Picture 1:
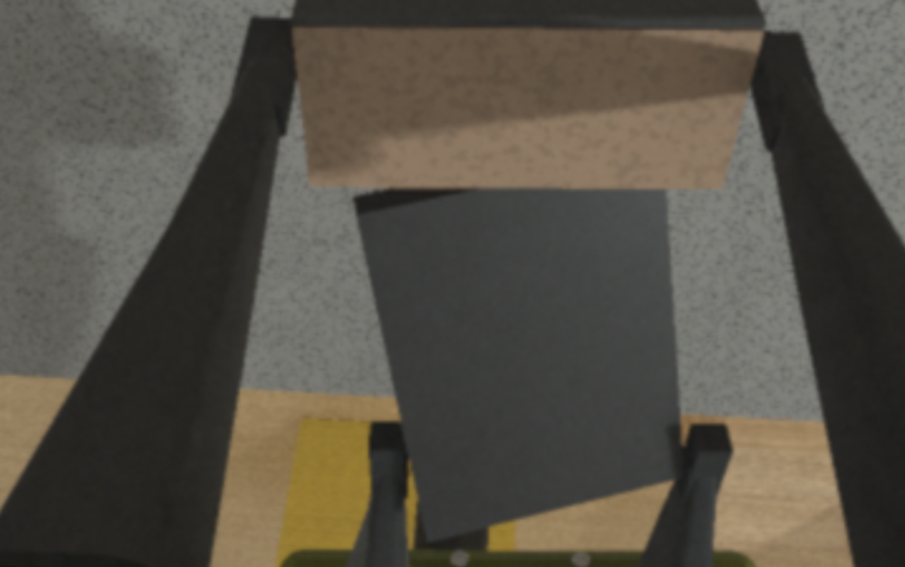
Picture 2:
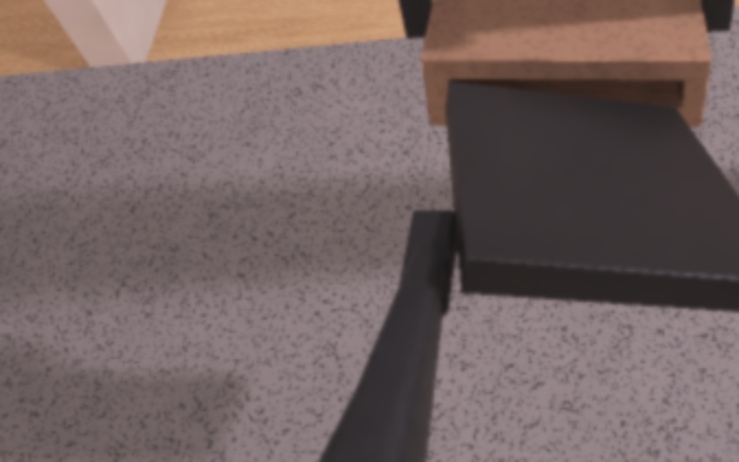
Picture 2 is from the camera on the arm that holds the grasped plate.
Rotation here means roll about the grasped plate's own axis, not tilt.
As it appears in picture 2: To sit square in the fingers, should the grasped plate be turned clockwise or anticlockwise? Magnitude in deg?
Anticlockwise, 10 degrees
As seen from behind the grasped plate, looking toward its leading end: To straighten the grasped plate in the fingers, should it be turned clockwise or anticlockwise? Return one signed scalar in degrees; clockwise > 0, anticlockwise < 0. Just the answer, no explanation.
-10
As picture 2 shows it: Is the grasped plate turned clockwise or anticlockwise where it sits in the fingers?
Clockwise
